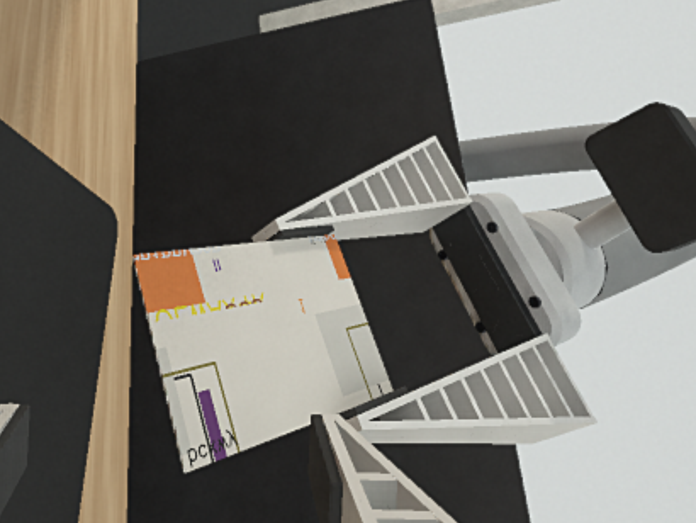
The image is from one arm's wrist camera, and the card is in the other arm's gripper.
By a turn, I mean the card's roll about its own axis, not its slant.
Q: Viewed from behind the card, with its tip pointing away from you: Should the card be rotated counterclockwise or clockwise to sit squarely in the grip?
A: clockwise
